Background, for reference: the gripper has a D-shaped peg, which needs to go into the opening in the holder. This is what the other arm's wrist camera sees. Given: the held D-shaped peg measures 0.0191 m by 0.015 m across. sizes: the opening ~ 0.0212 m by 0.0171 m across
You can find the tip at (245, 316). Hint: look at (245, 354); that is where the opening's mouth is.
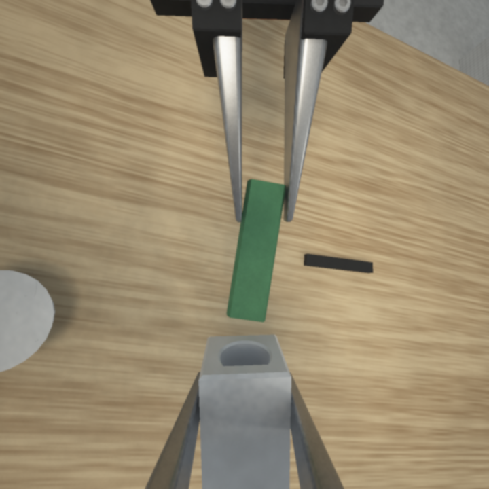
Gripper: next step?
Swing the D-shaped peg's back end 9 degrees left and 7 degrees to the near side, pivoting on its tip. Shift the D-shaped peg 16.1 mm to the near side. Then slide it straight in.
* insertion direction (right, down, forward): [0.01, 0.99, 0.12]
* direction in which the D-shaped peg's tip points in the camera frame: [-0.16, 0.99, 0.00]
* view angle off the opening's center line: 59 degrees
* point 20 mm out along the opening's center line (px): (244, 309)
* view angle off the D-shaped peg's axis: 74 degrees

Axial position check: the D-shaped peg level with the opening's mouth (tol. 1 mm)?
no
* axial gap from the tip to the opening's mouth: 9.9 mm
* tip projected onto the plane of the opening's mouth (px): (245, 335)
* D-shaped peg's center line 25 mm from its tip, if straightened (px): (245, 265)
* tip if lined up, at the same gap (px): (244, 332)
